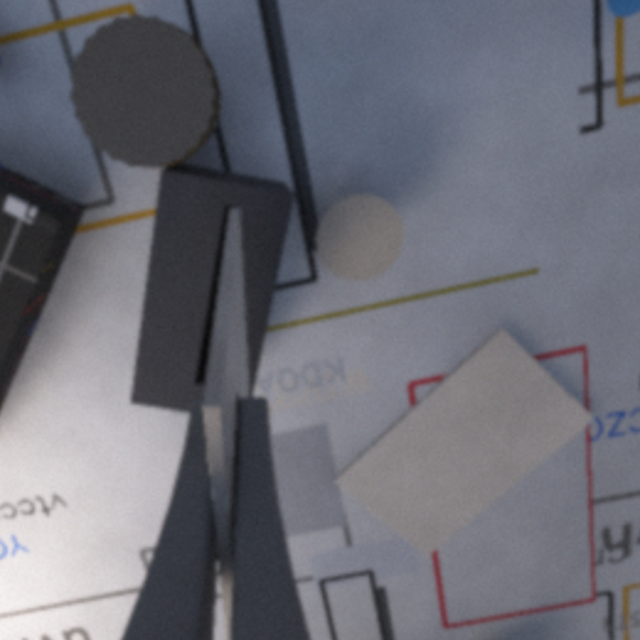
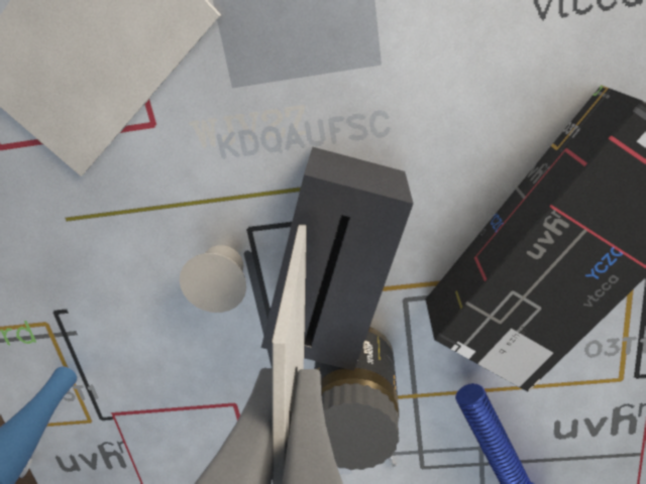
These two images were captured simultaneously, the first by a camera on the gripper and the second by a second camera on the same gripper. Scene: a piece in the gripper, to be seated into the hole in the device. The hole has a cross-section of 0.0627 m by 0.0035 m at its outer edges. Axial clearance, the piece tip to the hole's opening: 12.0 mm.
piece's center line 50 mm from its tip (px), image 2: (292, 366)

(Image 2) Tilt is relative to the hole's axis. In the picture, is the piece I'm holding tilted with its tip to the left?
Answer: Yes
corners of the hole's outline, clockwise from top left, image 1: (225, 204), (236, 206), (204, 385), (194, 383)
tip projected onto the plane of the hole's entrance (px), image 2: (304, 287)
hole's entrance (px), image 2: (325, 285)
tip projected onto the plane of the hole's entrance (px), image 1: (240, 293)
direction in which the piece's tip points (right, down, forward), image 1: [0.02, -0.49, 0.87]
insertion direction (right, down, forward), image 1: [-0.01, -0.34, 0.94]

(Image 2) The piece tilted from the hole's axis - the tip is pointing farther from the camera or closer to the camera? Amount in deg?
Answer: farther, 10°

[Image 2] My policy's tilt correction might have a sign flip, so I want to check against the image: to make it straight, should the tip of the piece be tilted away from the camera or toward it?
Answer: The tip should be tilted toward the camera.
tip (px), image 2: (301, 302)
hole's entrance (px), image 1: (214, 299)

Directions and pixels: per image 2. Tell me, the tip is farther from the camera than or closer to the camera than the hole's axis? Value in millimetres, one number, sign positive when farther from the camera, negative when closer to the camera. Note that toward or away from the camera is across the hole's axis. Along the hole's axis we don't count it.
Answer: 2.5

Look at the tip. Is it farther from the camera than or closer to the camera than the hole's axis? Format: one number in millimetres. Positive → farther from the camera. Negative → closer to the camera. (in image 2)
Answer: 2.5
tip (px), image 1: (240, 304)

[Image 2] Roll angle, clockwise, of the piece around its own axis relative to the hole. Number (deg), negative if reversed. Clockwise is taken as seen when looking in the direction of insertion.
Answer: -13

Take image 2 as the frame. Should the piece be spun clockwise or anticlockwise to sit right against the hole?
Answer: clockwise
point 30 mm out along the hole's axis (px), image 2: (320, 326)

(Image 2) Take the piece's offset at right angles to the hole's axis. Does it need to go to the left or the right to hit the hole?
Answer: right

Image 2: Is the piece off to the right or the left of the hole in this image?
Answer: The left
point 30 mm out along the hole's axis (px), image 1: (211, 328)
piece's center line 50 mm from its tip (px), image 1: (234, 396)

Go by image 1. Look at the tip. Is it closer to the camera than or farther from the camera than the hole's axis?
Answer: closer

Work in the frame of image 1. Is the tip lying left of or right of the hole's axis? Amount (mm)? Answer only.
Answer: right, 8.4 mm

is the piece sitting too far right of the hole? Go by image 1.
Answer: yes
